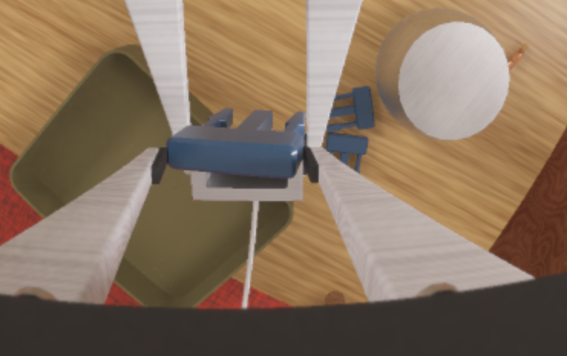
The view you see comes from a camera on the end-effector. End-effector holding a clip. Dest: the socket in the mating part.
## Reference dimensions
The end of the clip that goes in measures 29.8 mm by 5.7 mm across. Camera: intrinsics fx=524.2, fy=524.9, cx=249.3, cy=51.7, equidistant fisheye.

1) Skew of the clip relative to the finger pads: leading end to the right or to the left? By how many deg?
Right, 15°
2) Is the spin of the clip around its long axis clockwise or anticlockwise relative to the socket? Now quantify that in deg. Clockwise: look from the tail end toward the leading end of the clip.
Clockwise, 1°
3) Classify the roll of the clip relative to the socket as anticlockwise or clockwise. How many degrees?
Clockwise, 1°
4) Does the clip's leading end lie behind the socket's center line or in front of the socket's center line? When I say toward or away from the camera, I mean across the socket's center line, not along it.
In front
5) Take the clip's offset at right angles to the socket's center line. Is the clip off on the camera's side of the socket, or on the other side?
the camera's side
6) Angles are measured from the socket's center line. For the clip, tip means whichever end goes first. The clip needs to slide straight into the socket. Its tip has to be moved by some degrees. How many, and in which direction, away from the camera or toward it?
2 degrees, away from the camera.
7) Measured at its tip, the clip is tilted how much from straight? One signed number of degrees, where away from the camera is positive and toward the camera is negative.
-2°
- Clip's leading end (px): (263, 118)
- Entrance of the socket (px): (246, 180)
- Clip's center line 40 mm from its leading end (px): (230, 156)
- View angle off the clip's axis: 19°
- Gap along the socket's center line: 0.0139 m
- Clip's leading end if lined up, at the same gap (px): (242, 195)
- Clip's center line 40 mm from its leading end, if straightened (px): (255, 157)
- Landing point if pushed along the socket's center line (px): (266, 108)
